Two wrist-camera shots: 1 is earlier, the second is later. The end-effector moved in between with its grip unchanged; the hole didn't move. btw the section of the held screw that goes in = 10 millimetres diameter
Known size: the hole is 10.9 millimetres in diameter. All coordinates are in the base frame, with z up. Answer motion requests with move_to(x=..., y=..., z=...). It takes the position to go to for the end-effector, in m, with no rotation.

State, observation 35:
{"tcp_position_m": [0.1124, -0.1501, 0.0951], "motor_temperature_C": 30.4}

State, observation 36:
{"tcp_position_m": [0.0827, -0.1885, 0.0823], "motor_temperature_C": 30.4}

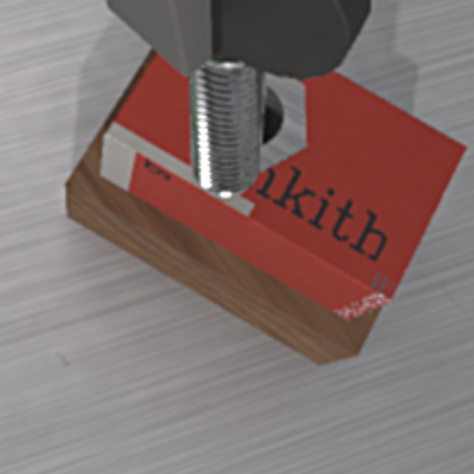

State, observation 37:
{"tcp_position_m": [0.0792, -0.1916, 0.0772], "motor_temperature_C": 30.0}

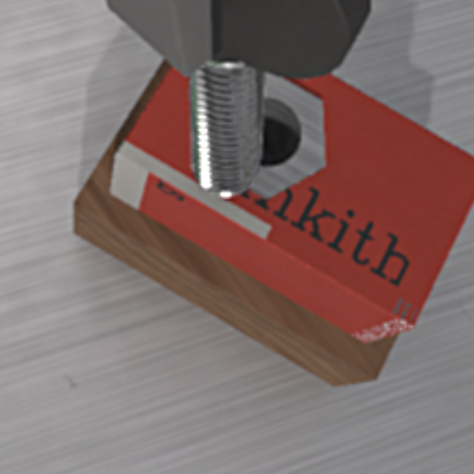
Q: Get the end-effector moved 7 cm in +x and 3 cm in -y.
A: move_to(x=0.1492, y=-0.2216, z=0.0772)
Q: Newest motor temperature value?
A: 30.0 C
